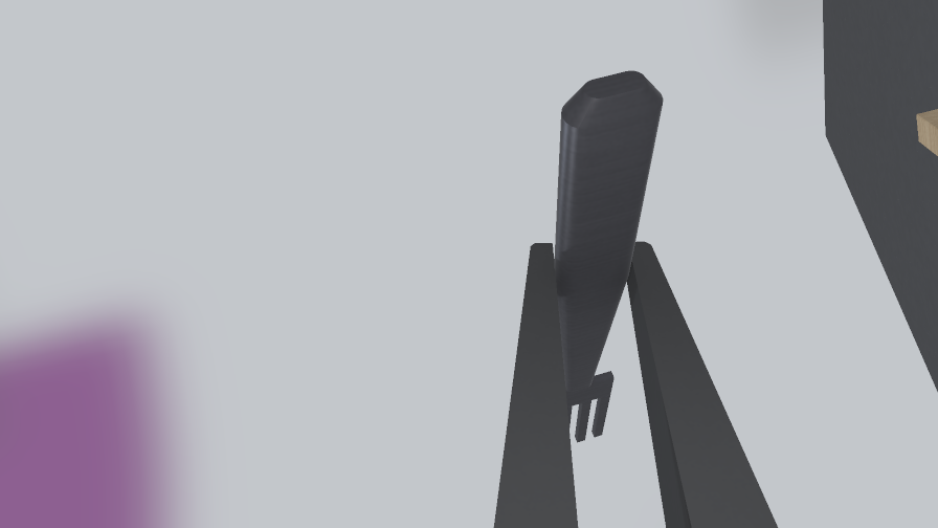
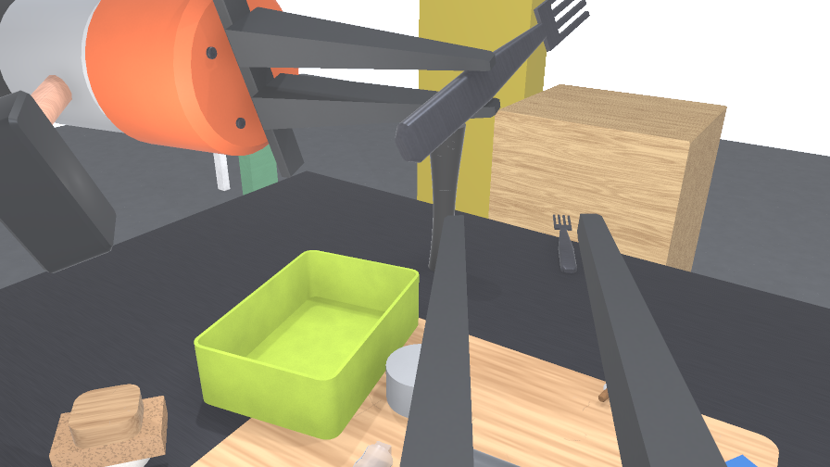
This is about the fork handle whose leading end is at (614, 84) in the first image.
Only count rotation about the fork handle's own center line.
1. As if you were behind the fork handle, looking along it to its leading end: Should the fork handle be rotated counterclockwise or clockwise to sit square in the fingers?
Counterclockwise

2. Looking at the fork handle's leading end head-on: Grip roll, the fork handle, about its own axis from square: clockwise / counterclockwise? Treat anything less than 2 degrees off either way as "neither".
Counterclockwise

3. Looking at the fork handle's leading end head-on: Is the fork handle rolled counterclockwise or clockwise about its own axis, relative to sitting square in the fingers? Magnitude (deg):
Counterclockwise, 17 degrees

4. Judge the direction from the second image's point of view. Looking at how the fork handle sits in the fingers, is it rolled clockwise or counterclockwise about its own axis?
Counterclockwise
